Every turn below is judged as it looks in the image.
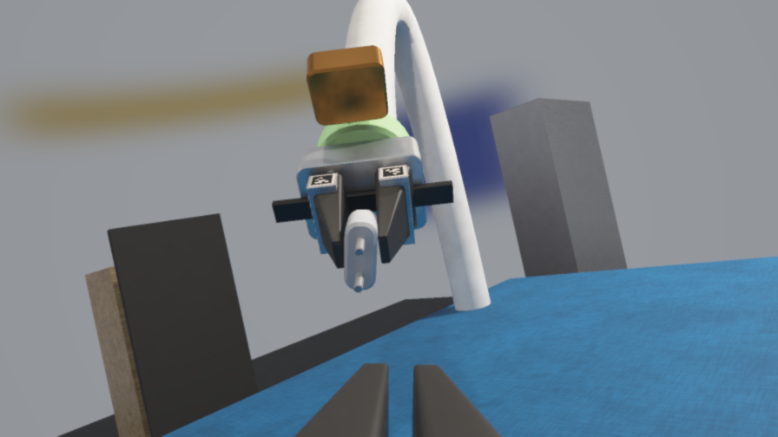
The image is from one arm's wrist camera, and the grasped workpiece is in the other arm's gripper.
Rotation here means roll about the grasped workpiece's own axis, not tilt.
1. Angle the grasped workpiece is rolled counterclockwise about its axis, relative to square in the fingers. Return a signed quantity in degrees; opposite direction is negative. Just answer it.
-9
